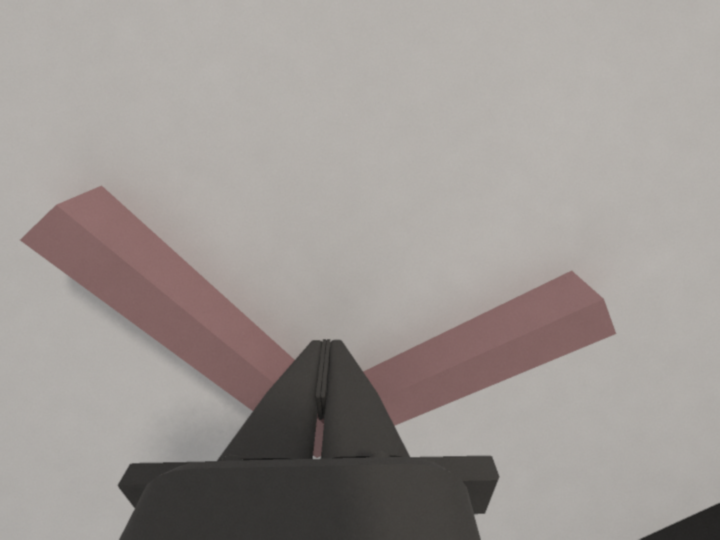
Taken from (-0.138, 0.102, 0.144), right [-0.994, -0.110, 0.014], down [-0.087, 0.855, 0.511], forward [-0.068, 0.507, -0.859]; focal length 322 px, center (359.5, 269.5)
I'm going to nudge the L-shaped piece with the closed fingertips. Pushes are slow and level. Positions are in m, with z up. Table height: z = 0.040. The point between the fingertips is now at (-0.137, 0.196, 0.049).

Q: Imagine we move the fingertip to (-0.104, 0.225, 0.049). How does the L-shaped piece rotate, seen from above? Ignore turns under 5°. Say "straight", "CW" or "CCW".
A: straight

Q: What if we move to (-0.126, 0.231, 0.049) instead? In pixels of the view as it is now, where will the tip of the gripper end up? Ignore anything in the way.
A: (299, 404)
